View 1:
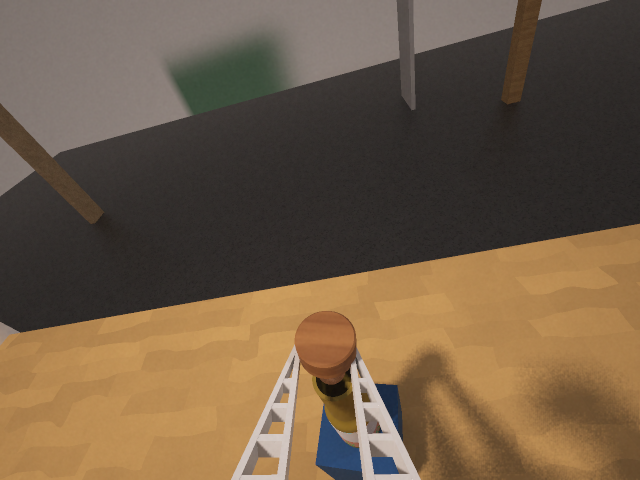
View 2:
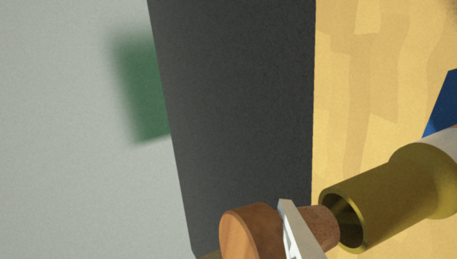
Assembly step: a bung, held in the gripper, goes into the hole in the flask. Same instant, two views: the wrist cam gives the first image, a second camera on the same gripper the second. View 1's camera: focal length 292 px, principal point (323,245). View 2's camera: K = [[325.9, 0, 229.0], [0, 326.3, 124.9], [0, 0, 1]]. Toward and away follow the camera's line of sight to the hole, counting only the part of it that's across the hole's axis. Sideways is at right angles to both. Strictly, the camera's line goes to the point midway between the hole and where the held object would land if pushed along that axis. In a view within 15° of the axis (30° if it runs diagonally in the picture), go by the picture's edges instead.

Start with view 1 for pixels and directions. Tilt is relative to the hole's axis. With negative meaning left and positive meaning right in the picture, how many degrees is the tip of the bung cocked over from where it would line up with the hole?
-7°

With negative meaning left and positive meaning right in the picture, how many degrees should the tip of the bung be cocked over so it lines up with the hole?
7°

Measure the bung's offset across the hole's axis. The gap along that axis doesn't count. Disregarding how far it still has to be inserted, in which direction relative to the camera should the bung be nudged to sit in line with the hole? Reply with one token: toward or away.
toward

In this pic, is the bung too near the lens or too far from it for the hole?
Too far

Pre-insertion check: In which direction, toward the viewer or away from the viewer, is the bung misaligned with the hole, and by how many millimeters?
Away from the viewer, 1.0 mm
